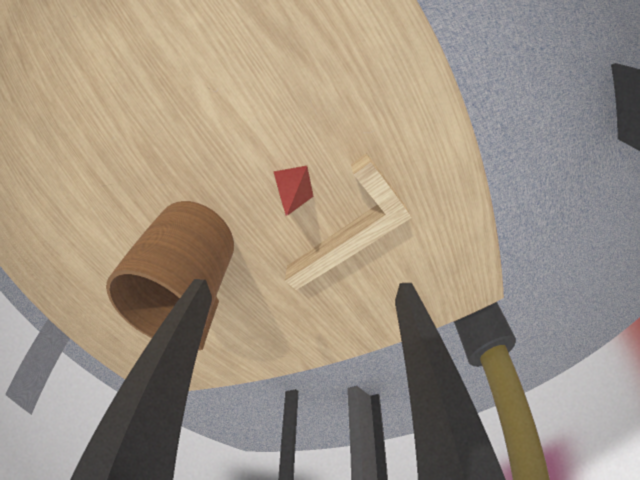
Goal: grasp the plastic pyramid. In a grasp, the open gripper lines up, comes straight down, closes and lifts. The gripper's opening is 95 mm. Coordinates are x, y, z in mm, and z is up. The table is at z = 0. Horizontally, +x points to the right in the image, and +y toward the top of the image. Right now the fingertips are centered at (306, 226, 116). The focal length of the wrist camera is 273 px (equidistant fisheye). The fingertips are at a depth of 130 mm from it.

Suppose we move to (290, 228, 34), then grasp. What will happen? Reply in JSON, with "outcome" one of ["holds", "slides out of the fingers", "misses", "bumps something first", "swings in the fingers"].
{"outcome": "holds"}

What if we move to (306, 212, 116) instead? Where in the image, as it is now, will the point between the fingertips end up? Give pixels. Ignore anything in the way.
(302, 310)

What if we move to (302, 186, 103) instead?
(299, 321)

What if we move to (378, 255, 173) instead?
(515, 349)

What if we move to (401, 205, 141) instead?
(479, 347)
